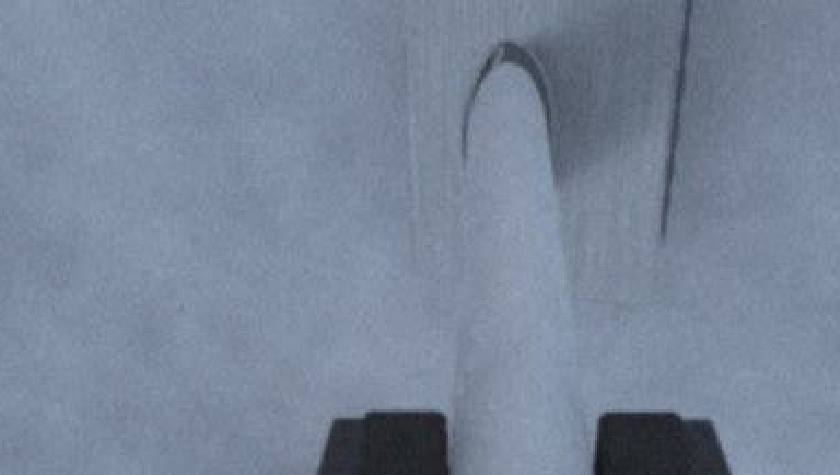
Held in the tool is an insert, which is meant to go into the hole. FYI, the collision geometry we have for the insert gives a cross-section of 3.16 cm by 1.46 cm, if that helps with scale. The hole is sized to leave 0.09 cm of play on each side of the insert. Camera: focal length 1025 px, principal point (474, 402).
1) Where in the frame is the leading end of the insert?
(506, 151)

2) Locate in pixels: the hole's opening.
(508, 138)

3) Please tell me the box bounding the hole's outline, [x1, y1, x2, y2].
[467, 47, 551, 220]

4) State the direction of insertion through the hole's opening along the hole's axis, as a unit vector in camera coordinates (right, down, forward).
[0.28, -0.53, 0.80]

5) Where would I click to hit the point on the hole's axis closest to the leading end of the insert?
(498, 150)

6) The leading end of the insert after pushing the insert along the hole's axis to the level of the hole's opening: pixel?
(516, 138)

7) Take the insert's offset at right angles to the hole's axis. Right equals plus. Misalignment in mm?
1.6 mm

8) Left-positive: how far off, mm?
-1.6 mm

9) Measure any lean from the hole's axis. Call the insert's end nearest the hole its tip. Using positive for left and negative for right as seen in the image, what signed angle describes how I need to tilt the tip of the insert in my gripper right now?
-16°

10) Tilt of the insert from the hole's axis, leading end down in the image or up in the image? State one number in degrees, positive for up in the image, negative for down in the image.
1
